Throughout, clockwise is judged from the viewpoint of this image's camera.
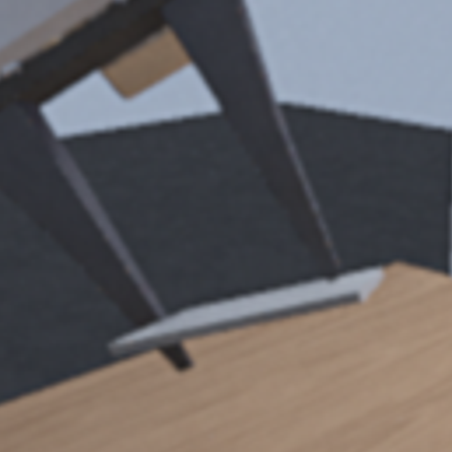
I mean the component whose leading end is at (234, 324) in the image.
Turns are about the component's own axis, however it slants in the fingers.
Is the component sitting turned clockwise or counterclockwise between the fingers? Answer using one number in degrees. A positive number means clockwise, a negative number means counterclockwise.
19
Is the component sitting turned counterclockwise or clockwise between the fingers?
clockwise
